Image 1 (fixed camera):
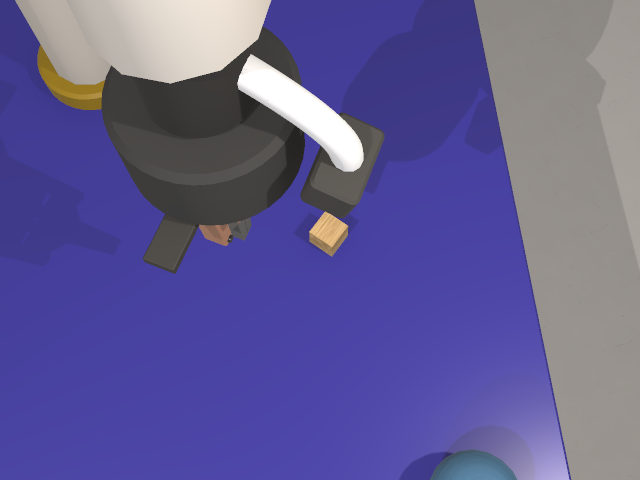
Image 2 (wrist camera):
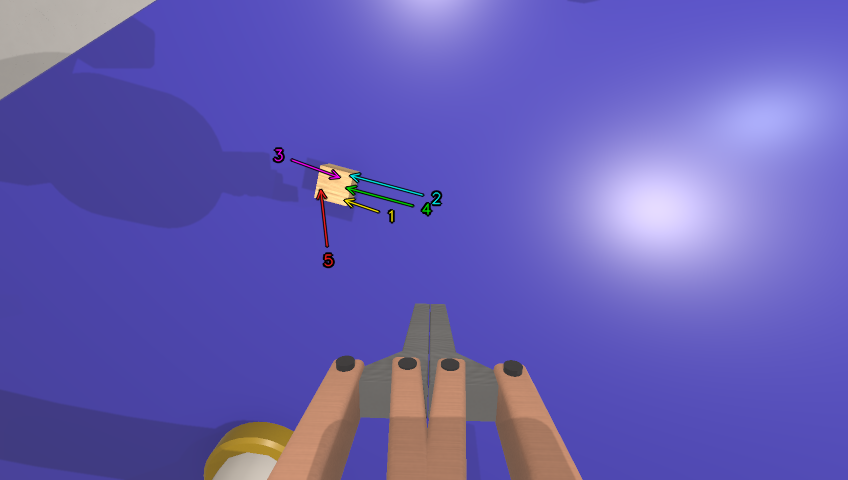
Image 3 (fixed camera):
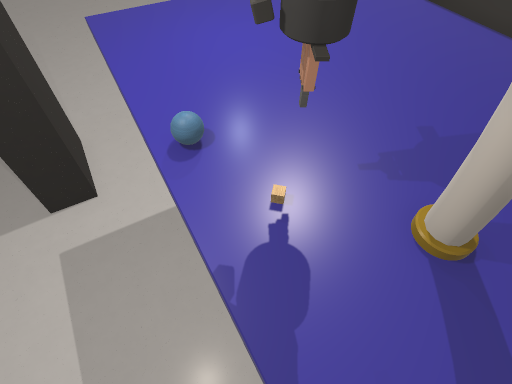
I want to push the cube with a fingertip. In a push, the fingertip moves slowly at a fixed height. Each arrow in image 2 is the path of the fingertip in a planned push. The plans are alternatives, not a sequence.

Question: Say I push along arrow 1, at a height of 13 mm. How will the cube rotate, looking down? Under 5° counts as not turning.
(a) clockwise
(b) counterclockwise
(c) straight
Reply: a

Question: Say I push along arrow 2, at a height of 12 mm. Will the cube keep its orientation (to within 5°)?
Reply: No.
